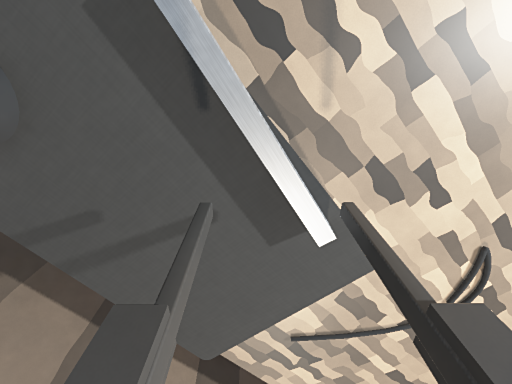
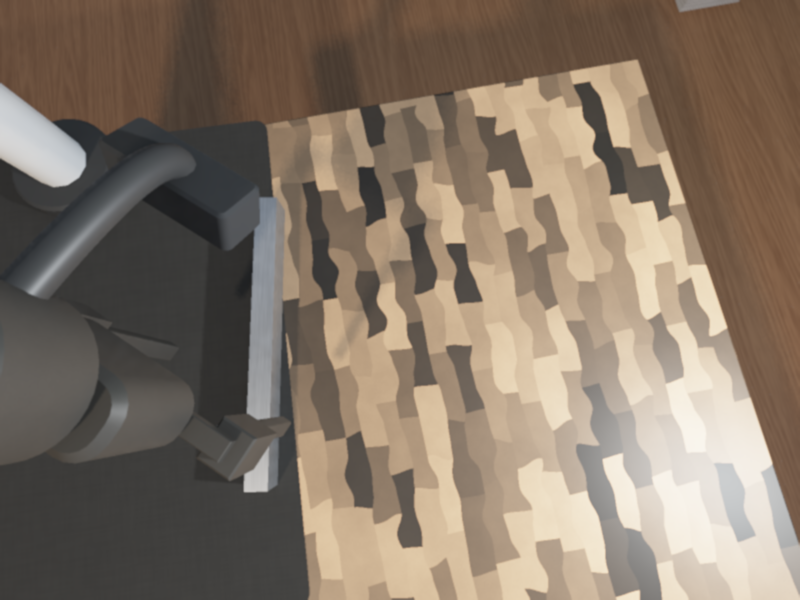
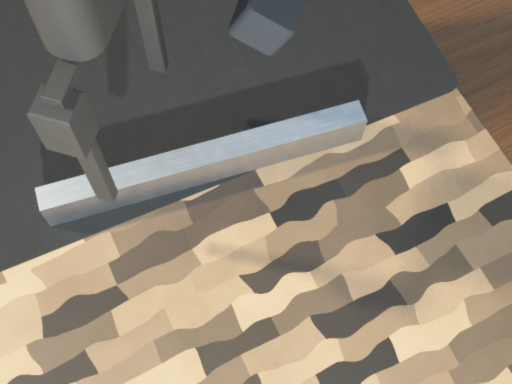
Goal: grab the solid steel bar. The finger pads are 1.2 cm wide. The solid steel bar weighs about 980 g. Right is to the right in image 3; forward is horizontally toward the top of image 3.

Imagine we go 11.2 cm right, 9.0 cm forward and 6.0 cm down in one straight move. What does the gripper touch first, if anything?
The solid steel bar
